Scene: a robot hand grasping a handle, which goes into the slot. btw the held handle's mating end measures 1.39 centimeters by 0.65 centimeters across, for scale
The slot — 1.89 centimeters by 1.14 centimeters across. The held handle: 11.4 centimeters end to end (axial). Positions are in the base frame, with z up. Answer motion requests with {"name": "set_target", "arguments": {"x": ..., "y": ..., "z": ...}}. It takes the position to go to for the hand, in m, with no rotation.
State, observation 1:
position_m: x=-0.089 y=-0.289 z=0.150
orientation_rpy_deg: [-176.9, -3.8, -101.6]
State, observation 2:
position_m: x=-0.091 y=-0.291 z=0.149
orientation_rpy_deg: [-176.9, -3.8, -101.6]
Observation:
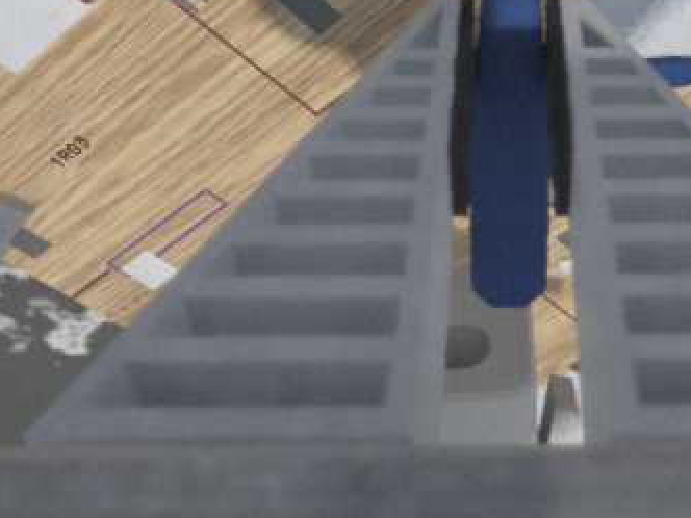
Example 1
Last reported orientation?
[-176.9, -3.8, -101.6]
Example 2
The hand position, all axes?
x=-0.091 y=-0.291 z=0.149
